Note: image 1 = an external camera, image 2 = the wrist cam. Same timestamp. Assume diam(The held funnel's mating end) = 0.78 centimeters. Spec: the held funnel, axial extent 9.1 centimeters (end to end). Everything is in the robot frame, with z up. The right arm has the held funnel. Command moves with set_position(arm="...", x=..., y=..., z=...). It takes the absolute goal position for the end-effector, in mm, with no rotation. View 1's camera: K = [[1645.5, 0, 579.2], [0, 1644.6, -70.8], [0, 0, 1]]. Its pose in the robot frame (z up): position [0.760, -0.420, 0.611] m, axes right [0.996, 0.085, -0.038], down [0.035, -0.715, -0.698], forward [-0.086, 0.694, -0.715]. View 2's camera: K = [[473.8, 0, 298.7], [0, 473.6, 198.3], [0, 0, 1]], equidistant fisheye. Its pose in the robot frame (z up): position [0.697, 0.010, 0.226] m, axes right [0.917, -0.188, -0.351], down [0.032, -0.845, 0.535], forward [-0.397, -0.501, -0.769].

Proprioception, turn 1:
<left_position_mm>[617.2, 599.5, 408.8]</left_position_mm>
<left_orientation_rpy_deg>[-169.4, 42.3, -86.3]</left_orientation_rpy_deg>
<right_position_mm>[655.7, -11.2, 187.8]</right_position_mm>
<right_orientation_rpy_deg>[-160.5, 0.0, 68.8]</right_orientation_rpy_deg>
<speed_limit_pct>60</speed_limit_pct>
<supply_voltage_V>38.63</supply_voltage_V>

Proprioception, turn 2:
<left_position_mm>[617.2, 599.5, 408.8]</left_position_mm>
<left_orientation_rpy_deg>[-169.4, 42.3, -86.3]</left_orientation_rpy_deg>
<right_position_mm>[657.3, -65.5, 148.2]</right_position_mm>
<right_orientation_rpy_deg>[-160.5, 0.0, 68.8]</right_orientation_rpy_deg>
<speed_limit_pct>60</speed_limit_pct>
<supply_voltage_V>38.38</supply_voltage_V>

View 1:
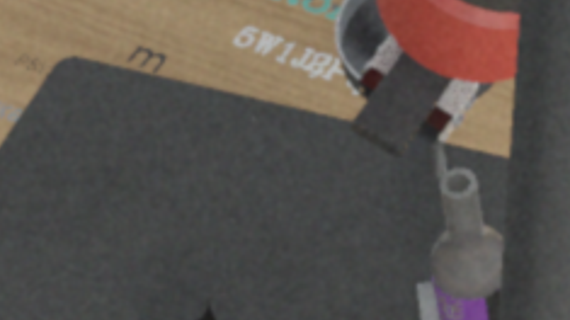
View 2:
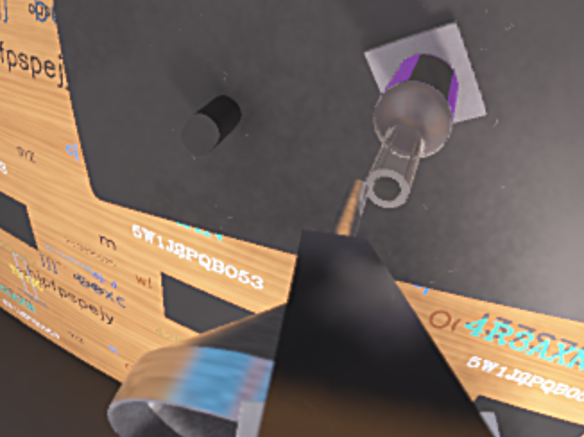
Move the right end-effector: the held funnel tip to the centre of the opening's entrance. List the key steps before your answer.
Now at [657.3, -65.5, 148.2]
Move by [7.7, -2.4, -4.0]
x: 657.3 + 7.7 = 665.0
y: -65.5 - 2.4 = -67.9
z: 148.2 - 4.0 = 144.2
Answer: set_position(arm="right", x=665.0, y=-67.9, z=144.2)
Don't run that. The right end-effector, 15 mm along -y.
set_position(arm="right", x=657.3, y=-80.5, z=148.2)
